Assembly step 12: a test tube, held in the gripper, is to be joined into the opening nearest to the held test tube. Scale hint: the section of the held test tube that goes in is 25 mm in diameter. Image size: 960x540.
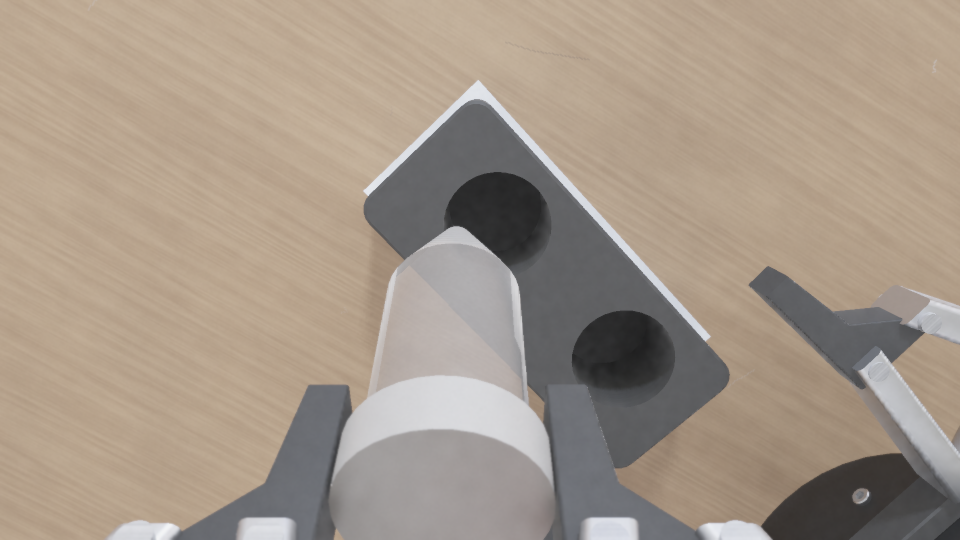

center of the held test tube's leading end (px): x=456, y=239
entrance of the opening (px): x=497, y=226
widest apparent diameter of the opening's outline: 108 px
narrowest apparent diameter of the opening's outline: 105 px
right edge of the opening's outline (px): x=551, y=226
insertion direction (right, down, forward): [0.00, -0.24, 0.97]
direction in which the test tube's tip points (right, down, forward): [0.00, -0.55, 0.84]
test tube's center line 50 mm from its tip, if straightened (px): x=445, y=306
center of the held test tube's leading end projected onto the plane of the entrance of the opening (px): x=459, y=223
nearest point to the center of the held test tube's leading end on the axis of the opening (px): x=499, y=241
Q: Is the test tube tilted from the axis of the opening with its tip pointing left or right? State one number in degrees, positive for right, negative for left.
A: 0
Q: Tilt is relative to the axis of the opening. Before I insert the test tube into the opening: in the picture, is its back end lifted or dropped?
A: Dropped
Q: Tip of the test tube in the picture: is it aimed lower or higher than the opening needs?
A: higher
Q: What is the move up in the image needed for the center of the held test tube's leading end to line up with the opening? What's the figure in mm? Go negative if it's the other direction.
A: -0.6
